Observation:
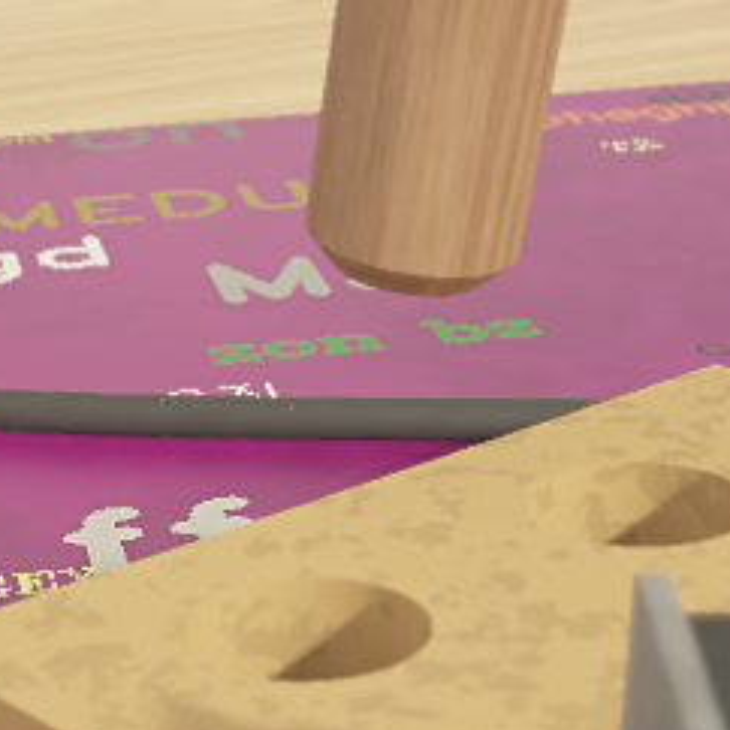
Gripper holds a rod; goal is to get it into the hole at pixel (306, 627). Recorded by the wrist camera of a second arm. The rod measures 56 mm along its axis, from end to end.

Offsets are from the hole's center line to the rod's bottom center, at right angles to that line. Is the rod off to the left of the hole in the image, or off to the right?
It's off to the right.
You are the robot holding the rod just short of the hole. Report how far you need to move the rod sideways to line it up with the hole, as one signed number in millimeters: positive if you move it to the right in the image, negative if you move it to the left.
-6 mm
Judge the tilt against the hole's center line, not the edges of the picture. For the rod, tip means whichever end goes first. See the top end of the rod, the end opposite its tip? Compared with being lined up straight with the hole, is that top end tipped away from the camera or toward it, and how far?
Toward the camera, 3.0 degrees.
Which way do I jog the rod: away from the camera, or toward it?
toward
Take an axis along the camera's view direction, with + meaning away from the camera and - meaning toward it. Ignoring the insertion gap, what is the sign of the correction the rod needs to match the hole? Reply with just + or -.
-
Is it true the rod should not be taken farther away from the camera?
Yes
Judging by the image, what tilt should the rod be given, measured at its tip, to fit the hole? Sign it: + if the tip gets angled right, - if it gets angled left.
9.2°
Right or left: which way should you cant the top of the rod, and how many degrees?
Left, 9.2 degrees
